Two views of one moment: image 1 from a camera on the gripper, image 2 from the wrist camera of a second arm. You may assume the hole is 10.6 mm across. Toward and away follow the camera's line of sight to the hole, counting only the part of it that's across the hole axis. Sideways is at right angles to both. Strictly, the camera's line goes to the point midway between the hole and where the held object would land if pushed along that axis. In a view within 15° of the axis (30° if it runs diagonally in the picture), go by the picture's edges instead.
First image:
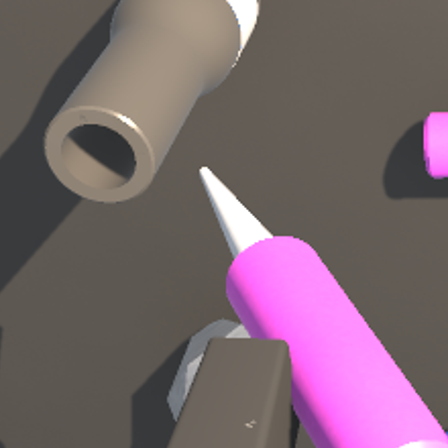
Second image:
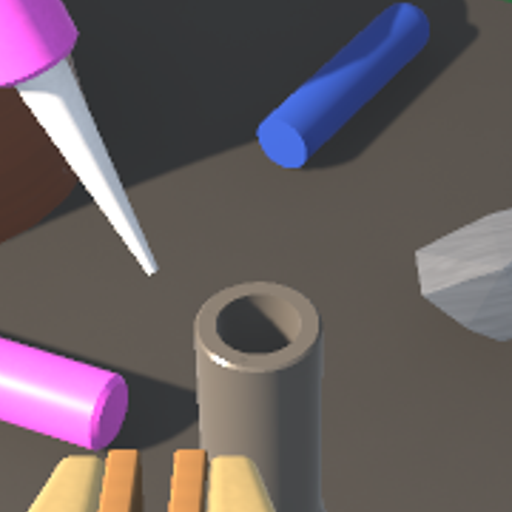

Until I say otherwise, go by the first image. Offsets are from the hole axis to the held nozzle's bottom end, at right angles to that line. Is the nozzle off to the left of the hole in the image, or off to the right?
It's off to the right.
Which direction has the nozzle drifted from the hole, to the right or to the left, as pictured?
It has drifted to the right.
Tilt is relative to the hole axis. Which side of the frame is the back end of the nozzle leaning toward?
Right
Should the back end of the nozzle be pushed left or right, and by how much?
Left, 24°
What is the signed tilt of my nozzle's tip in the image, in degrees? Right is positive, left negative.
-24°
